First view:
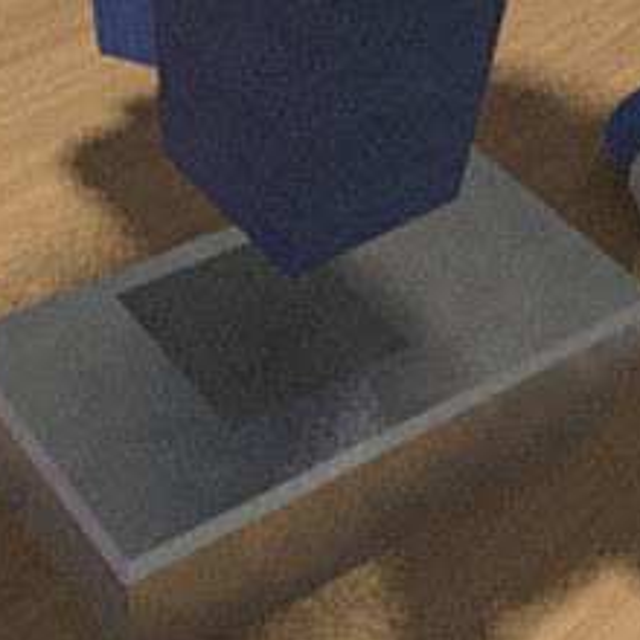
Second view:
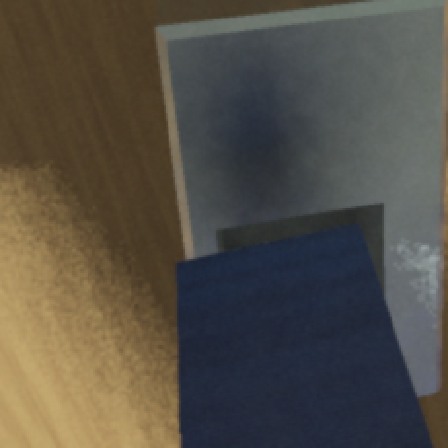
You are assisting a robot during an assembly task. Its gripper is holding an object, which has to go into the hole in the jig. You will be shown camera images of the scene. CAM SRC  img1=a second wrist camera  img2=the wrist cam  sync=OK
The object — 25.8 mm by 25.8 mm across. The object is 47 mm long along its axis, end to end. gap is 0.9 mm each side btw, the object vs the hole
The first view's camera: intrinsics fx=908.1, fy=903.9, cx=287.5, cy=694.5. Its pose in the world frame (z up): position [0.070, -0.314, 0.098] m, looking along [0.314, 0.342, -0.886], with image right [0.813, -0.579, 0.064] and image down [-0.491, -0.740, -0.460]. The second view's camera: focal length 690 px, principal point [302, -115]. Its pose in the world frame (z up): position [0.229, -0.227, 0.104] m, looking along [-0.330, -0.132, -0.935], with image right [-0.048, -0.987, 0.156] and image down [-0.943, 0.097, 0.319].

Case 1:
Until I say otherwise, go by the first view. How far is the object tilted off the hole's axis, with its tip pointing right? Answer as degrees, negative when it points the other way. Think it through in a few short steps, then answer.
Tip at [309, 185]
10 mm back along its center line: [317, 103]
If it were straight, that would be at [317, 101]
The difference has a component of 0.0 px right
At about 8.81 px/mm, that's 0.0 / 8.81 = 0.0 mm
Its tail end leans asin(0.0 / 10) = 0° that way
Final answer: 0

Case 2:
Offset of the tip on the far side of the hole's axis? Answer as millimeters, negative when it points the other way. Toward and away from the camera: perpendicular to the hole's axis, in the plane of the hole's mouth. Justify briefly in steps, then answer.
The first view: tip at [309, 185], hole at [262, 320]
The second view: tip at [277, 301], hole at [304, 279]
Let g be the gap along the axis, d the offset away from the first view's camera, and s the offset to the right in the first view
s ≈ 4.7 mm
In the first view it looks 15.8 mm out along the axis: 0.77 g + 0.64 d - 0.02 s = 15.8
In the second view it looks 1.8 mm out along the axis: 0.76 g - 0.45 d - 0.48 s = 1.8
Solving: g = 11.7 mm, d = 10.8 mm
Final answer: +10.8

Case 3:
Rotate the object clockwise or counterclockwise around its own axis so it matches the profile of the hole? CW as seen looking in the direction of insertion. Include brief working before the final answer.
Across its tip, its midline runs from [232, 220] to [382, 153]
Matched to the hole, that would run from [230, 218] to [384, 154]
So it's rolled about 2° counterclockwise
Final answer: clockwise
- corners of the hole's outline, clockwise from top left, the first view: [114, 295], [287, 225], [412, 345], [233, 431]
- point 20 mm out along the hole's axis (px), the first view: [269, 170]
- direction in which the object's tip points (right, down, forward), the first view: [-0.06, 0.43, 0.90]
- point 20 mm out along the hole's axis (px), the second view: [327, 400]
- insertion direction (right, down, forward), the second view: [-0.16, -0.32, 0.93]
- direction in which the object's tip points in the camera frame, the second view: [-0.19, -0.34, 0.92]
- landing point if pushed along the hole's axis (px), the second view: [268, 238]
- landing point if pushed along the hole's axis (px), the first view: [302, 268]
